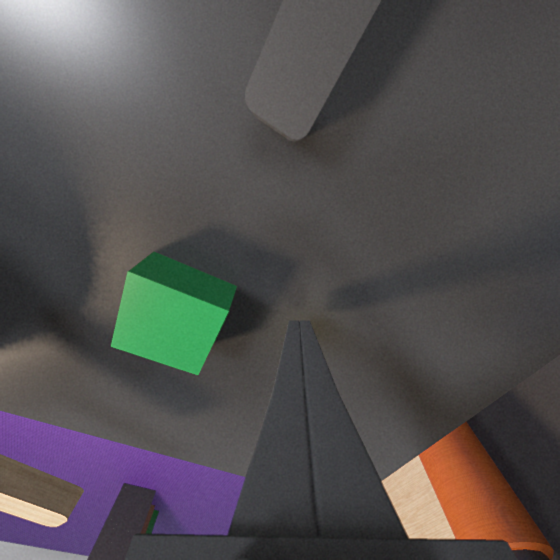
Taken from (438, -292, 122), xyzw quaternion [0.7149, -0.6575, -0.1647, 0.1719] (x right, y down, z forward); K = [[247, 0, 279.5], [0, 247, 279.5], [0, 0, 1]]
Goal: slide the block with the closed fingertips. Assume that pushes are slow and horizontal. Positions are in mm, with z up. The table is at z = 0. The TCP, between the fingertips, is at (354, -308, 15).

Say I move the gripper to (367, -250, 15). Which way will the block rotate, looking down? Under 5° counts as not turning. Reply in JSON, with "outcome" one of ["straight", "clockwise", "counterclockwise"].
{"outcome": "counterclockwise"}

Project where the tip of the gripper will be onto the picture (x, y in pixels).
(190, 300)

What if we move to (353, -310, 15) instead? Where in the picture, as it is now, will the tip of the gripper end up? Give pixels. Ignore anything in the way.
(303, 330)
